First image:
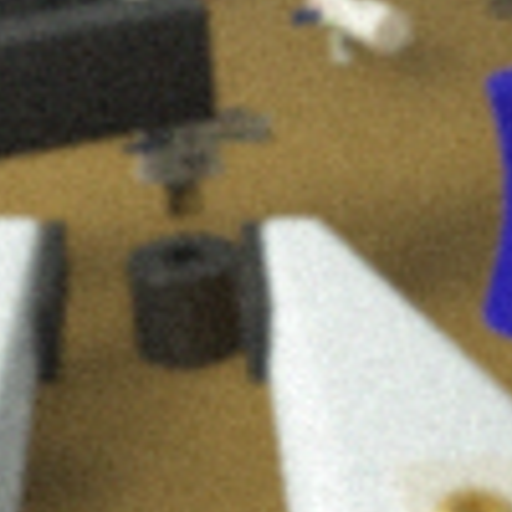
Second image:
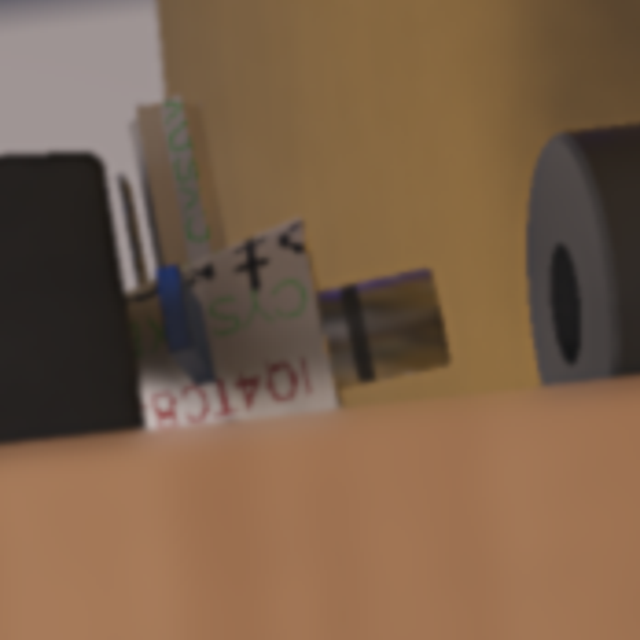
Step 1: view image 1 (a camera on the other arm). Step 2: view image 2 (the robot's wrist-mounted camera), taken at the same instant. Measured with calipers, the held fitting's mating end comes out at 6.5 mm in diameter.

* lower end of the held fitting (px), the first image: [185, 213]
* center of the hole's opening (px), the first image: [183, 254]
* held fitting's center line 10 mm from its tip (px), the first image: [179, 159]
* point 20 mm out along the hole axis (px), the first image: [172, 149]
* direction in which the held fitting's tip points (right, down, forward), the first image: [0.10, 0.98, 0.15]
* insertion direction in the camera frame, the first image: [0.10, 0.94, 0.31]
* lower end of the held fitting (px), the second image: [440, 316]
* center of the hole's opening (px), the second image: [565, 304]
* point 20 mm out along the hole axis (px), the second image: [242, 341]
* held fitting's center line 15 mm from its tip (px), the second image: [207, 366]
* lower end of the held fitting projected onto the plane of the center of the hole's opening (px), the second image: [558, 302]
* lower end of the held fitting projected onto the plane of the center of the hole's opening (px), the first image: [189, 251]
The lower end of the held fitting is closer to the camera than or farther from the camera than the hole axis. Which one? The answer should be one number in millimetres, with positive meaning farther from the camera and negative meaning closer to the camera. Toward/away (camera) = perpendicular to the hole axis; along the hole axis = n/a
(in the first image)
1
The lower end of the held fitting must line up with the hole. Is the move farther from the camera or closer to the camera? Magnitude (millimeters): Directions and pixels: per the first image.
closer, 1 mm
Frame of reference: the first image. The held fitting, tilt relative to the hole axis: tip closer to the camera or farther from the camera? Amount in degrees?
closer, 9.6 degrees
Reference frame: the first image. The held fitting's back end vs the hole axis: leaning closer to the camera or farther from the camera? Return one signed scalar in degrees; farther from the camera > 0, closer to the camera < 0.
9.6
